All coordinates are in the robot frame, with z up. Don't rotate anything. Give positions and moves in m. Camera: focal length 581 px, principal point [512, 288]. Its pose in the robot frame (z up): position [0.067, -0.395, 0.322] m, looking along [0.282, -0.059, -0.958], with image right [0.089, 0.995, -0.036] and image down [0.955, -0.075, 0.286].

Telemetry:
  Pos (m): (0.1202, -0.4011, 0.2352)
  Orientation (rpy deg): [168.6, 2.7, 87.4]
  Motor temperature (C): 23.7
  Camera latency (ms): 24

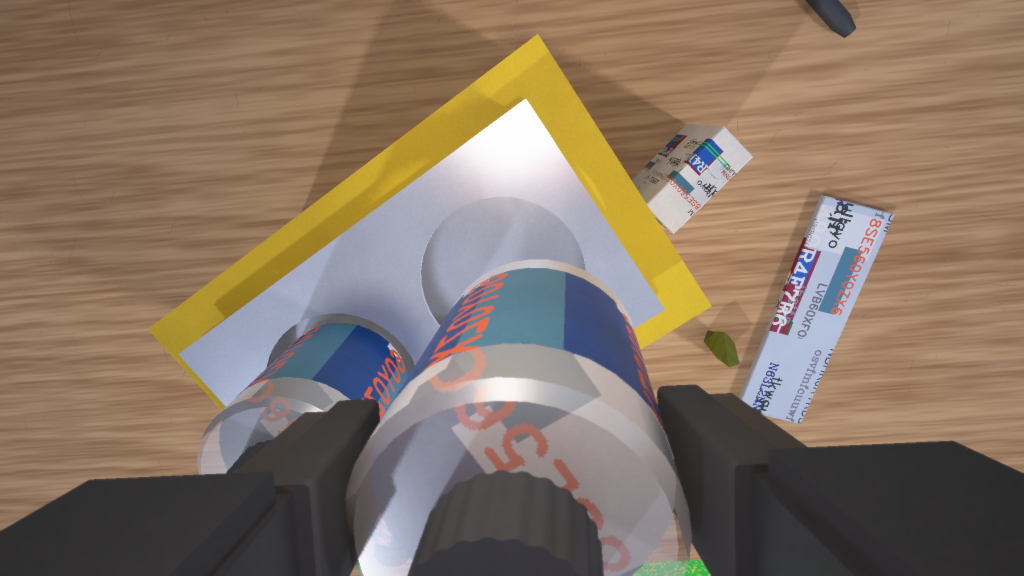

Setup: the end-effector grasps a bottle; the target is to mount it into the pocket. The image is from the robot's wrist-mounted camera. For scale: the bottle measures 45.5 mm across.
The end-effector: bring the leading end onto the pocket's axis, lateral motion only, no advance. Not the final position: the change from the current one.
(-0.0027, -0.0111, 0.0000)
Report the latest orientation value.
[168.6, 2.7, 87.4]
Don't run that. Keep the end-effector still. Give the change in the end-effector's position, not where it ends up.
(0.0000, 0.0000, 0.0000)
